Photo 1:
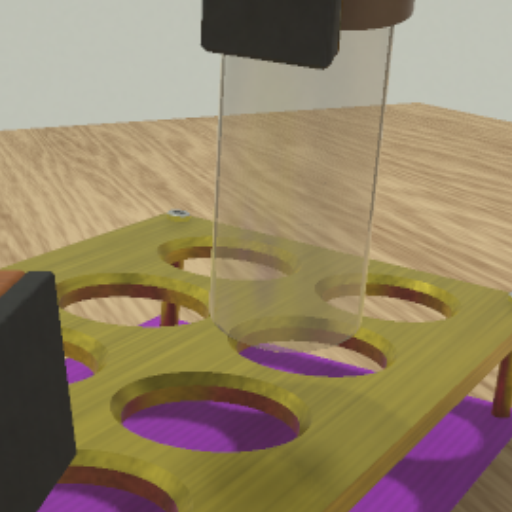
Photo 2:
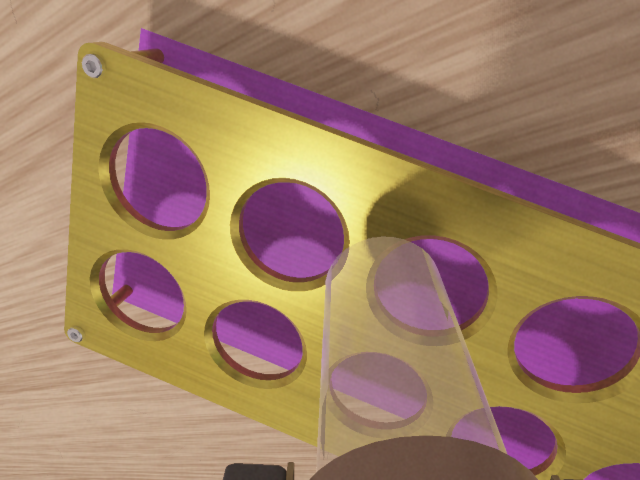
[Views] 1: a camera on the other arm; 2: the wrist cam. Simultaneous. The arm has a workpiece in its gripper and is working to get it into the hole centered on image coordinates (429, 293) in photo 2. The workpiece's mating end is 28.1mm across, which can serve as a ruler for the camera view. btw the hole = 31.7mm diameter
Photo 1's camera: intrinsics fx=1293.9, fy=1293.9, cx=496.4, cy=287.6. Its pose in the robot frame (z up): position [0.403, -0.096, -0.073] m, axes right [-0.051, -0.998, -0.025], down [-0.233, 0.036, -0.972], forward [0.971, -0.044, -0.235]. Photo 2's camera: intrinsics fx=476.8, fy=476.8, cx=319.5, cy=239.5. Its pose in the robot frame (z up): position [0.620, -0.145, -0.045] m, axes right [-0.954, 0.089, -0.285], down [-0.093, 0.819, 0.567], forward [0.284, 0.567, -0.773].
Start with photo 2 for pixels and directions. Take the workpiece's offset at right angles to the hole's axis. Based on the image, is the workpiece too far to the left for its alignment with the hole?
Yes

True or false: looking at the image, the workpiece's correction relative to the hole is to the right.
True

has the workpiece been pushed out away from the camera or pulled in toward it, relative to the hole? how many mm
pulled in toward the camera, 9.2 mm

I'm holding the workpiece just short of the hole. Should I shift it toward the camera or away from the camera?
I should shift it away from the camera.

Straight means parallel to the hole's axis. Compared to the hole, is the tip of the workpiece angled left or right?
Left.
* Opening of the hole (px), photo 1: [212, 409]
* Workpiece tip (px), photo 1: [286, 316]
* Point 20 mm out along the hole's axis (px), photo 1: [223, 304]
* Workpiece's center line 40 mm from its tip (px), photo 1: [302, 115]
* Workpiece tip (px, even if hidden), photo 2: [382, 286]
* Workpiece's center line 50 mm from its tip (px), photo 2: [408, 457]
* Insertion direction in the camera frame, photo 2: [0.23, -0.42, 0.88]
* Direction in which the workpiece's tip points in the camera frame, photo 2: [0.04, -0.44, 0.90]
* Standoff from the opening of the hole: 15.4 mm
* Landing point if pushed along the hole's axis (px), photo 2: [388, 257]
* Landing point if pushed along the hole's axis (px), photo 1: [277, 392]

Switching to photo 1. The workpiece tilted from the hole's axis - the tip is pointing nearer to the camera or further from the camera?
Further
